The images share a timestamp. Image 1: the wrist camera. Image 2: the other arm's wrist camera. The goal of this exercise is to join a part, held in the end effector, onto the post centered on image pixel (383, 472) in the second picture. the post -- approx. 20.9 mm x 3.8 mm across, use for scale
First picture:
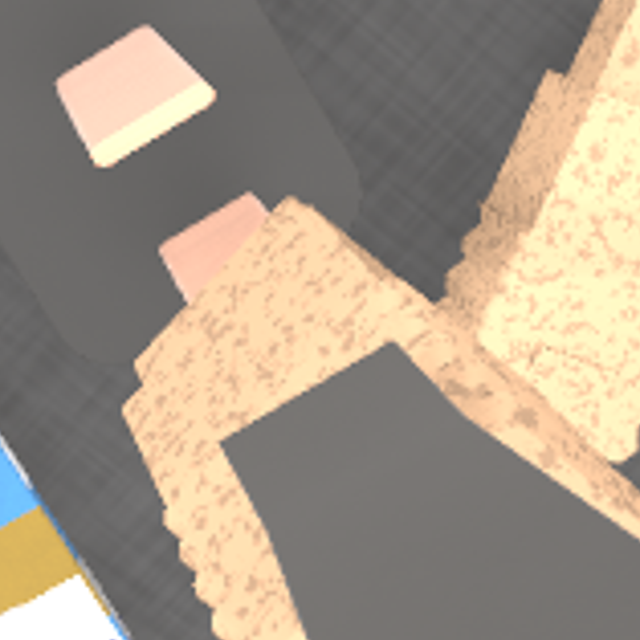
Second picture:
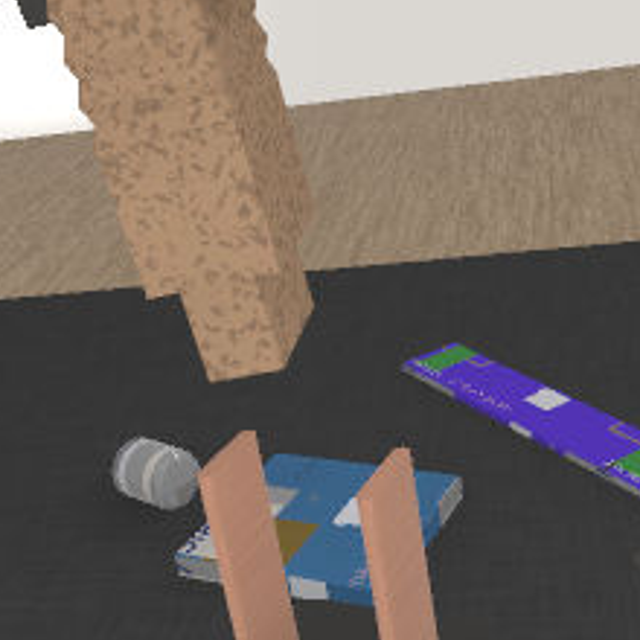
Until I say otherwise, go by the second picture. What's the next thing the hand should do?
Tilt the part's back end 6° to the right and 3° nearer to the camera, pivoting on its leading end. Twist it 18° clockwise, as seen from its back end. Shift the part 19 mm to the right and 15 mm nearer to the camera. Then slide it straight on.
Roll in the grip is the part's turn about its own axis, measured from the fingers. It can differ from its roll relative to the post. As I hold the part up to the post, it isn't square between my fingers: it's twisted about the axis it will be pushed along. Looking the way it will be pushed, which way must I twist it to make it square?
Clockwise
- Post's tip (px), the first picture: (152, 124)
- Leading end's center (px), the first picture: (249, 312)
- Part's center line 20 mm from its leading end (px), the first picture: (287, 367)
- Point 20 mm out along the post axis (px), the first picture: (171, 150)
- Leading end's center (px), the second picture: (264, 342)
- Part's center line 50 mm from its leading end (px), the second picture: (189, 104)
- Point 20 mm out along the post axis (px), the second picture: (369, 385)
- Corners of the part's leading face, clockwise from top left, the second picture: (246, 318), (315, 305), (284, 369), (208, 383)
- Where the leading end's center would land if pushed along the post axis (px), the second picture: (286, 453)
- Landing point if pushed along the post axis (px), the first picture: (217, 264)
